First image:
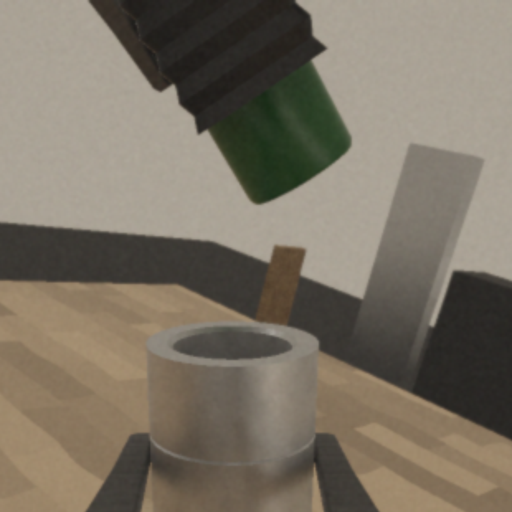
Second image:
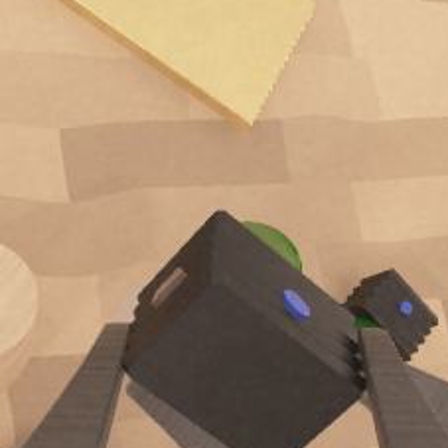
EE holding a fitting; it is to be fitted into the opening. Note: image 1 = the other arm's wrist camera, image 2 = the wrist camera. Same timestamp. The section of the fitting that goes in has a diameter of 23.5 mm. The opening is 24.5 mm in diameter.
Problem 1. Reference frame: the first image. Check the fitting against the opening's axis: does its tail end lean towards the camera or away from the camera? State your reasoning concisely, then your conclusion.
If it were straight, the fitting would be seen about 88° from end-on
It's seen about 81° from end-on
Its tail end leans 88 - 81 = 7° towards the camera, so its tip points away from the camera
So: towards

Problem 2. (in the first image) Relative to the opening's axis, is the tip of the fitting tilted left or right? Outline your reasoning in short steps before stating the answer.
Tip at (302, 173)
30 mm back along its center line: (222, 31)
If it were straight, that would be at (307, 6)
The difference has a component of 84.2 px left
At about 5.36 px/mm, that's 84.2 / 5.36 = 15.7 mm
Its tail end leans asin(15.7 / 30) = 32° that way, so its tip points right
So: right

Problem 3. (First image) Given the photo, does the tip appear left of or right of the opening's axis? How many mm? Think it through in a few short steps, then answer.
Tip at (302, 173), opening at (232, 341)
Gap along the axis ≈ 32.3 mm
Pushed straight in, it lands at (297, 330)
Its miss has a component of 64.7 px right
Scale that way ≈ 4.77 px/mm
Offset = 64.7 / 4.77 = 13.6 mm
So: 13.6 mm right

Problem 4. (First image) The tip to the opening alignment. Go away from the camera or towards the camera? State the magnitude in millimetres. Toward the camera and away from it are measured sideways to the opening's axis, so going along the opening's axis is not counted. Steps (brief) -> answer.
The first image: tip at (302, 173), opening at (232, 341)
The second image: tip at (247, 269), opening at (207, 340)
Let g be the gap along the axis, d the offset away from the first image's camera, and s the offset to the right in the first image
s ≈ 13.6 mm
In the first image it looks 33.6 mm out along the axis: 0.97 g + 0.26 d - 0.01 s = 33.6
In the second image it looks 5.4 mm out along the axis: 0.24 g - 0.86 d + 0.46 s = 5.4
Solving: g = 32.1 mm, d = 10.0 mm
So: 10.0 mm towards

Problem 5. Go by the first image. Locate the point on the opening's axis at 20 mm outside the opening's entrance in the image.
(232, 241)

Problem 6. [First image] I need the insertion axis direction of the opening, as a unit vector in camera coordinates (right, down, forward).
[0.00, 0.95, 0.32]

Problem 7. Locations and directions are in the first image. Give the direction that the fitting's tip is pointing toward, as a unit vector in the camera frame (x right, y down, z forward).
[0.53, 0.77, 0.35]

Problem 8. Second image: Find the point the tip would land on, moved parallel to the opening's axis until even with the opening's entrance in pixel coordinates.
(211, 274)
